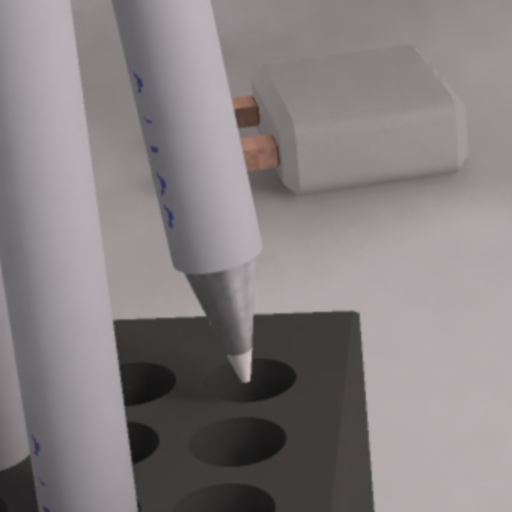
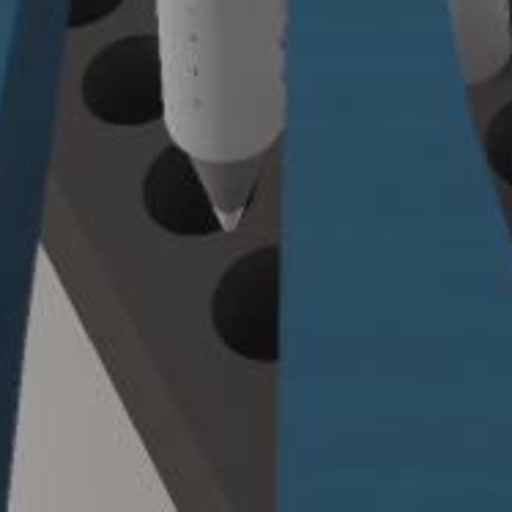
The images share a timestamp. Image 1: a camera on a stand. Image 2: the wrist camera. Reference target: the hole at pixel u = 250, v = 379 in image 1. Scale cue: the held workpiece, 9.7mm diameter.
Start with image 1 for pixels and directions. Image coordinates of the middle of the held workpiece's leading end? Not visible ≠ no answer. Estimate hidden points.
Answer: [245, 380]

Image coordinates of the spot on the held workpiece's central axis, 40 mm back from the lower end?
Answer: [166, 26]

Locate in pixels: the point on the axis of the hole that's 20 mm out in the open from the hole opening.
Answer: [233, 215]

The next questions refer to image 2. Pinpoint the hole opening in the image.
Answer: [273, 302]

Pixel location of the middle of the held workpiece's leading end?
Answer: [230, 226]

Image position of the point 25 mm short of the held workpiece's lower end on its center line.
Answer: [222, 23]

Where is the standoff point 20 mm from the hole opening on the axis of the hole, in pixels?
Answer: [238, 150]

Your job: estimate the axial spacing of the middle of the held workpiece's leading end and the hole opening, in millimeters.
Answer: 3.2 mm

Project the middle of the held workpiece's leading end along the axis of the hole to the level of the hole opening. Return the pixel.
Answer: [235, 249]

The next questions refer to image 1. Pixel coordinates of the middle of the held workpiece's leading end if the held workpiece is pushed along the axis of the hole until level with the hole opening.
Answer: [248, 406]

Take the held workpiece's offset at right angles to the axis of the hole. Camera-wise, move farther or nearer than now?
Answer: Farther

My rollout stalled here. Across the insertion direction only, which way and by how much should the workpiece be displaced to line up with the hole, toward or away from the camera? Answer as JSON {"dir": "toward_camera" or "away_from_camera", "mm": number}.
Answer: {"dir": "away_from_camera", "mm": 6.1}

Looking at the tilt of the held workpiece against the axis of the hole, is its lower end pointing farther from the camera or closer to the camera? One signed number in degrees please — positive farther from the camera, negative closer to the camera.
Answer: -3

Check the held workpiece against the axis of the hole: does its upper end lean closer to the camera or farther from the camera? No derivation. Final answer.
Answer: Farther

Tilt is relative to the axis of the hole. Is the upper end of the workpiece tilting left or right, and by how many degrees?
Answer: Left, 6 degrees

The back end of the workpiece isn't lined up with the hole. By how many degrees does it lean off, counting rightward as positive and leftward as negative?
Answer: -6°

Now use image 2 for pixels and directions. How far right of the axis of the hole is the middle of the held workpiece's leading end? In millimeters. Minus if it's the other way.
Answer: -2.1

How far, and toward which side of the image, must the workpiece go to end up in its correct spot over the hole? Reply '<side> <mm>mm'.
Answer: right 2.1mm
